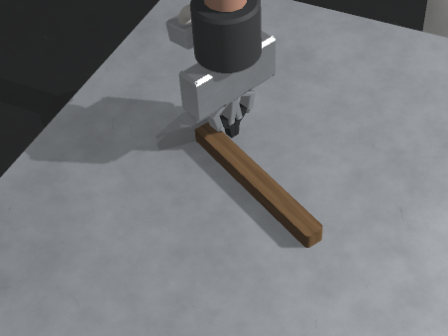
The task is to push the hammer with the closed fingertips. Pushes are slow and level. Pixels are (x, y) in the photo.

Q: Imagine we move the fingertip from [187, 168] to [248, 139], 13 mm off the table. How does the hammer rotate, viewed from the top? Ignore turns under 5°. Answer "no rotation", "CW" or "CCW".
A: CCW
